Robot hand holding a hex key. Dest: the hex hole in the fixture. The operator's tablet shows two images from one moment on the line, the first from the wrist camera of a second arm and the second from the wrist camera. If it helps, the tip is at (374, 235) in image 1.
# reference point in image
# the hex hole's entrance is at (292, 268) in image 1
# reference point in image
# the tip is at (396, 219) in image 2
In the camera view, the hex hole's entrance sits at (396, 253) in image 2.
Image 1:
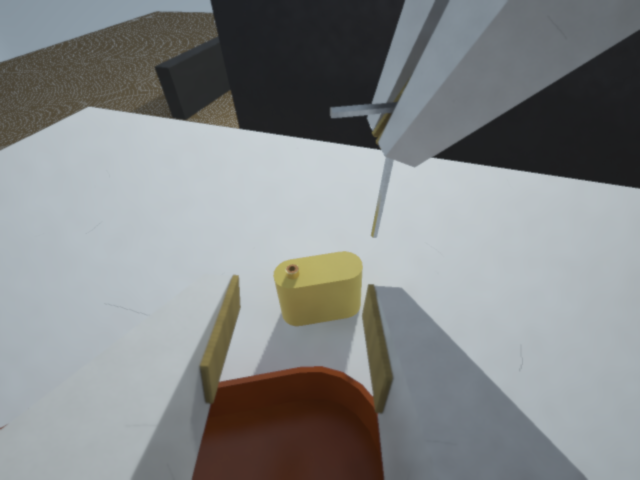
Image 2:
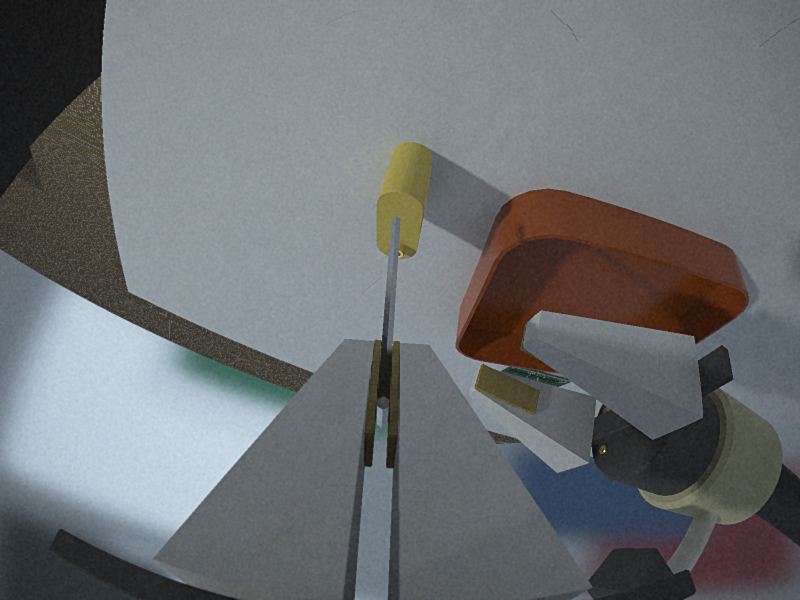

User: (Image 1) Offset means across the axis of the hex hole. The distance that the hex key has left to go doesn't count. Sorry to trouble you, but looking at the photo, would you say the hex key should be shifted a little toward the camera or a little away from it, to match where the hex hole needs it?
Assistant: toward

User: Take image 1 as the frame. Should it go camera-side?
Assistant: Yes.

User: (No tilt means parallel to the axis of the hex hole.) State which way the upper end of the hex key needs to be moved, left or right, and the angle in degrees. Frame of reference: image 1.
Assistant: Left, 3 degrees

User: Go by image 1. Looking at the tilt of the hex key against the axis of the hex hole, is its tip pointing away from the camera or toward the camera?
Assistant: away

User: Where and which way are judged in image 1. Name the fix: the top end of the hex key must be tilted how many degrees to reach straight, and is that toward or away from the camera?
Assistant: 7 degrees away from the camera

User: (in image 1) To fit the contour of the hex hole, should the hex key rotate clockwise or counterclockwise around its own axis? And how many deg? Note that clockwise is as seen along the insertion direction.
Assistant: Unclear from this view: somewhere between 15° clockwise and 18° counterclockwise. I'd look again from closer, or from another side.
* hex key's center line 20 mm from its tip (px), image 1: (380, 206)
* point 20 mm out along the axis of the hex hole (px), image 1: (287, 239)
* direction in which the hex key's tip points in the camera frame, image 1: [0.00, 0.63, 0.78]
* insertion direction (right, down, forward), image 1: [0.06, 0.72, 0.70]
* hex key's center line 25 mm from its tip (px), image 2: (391, 276)
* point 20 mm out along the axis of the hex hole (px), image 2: (388, 289)
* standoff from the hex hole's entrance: 15 mm
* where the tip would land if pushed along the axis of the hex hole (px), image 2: (403, 191)
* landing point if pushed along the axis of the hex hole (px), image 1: (372, 256)

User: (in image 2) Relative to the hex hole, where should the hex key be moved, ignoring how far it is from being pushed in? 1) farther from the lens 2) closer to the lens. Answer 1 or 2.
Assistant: 1

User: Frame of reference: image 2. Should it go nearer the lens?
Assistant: No

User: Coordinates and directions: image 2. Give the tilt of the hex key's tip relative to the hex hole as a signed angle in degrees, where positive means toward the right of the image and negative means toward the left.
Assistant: -7°
